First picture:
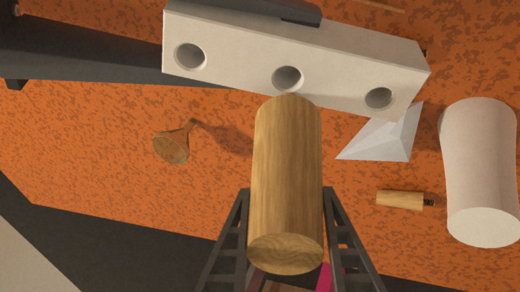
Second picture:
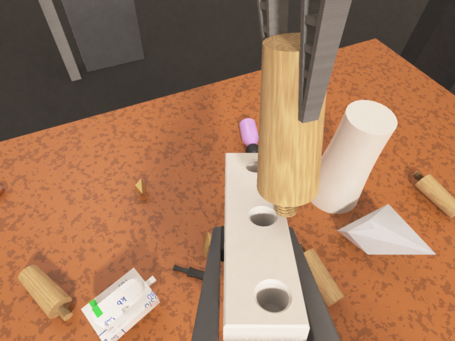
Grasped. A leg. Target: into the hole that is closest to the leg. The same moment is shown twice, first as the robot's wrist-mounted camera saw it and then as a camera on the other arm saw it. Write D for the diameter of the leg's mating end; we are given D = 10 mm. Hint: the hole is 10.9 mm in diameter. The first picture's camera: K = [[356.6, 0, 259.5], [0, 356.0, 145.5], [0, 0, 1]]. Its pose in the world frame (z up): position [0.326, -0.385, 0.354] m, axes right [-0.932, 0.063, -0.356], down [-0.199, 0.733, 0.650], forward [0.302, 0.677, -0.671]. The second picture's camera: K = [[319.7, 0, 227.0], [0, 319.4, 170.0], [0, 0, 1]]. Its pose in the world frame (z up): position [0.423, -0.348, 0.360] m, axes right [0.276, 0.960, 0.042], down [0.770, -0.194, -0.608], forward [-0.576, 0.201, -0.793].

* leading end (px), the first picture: (288, 102)
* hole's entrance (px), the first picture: (287, 79)
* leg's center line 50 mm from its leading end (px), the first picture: (286, 194)
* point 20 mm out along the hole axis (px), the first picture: (286, 112)
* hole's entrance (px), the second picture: (262, 215)
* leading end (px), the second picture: (285, 209)
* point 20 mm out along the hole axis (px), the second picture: (266, 178)
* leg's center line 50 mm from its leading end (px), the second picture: (292, 104)
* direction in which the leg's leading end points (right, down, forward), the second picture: [0.07, 0.80, 0.60]
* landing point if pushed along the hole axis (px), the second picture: (285, 210)
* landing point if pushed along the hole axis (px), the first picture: (288, 101)

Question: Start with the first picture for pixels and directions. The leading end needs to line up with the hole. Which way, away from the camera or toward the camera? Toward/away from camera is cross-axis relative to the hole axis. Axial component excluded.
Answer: toward

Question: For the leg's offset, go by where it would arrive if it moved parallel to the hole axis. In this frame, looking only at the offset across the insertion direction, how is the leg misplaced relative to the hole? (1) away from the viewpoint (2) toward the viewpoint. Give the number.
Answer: 1

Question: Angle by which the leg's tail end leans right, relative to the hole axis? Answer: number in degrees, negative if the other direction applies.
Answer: 0
